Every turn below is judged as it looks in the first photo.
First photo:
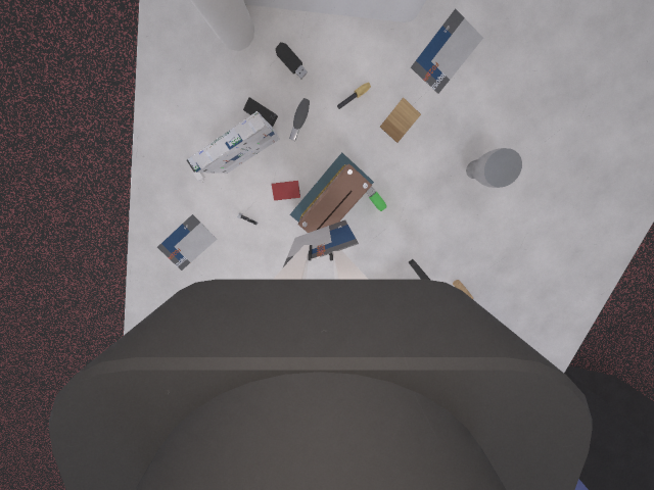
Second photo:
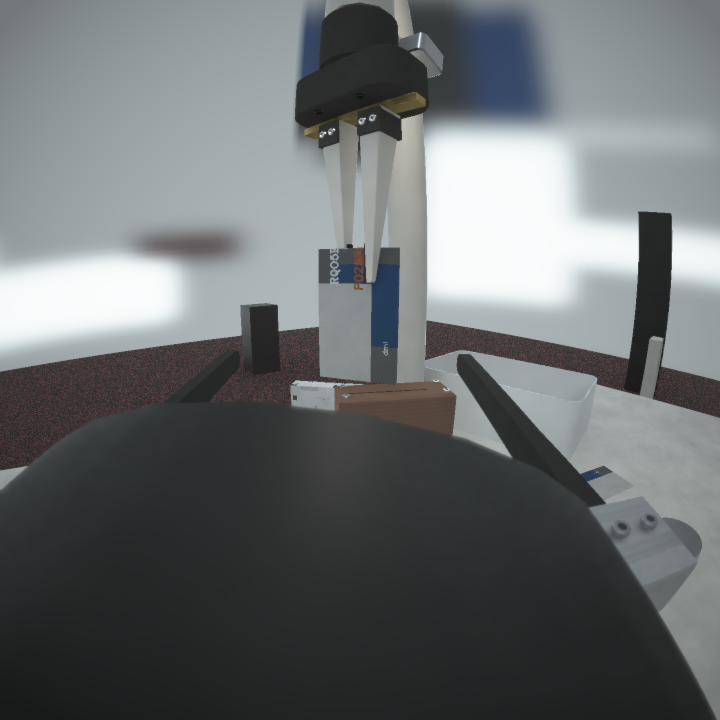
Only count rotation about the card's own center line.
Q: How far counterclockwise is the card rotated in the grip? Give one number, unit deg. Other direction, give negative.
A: 20
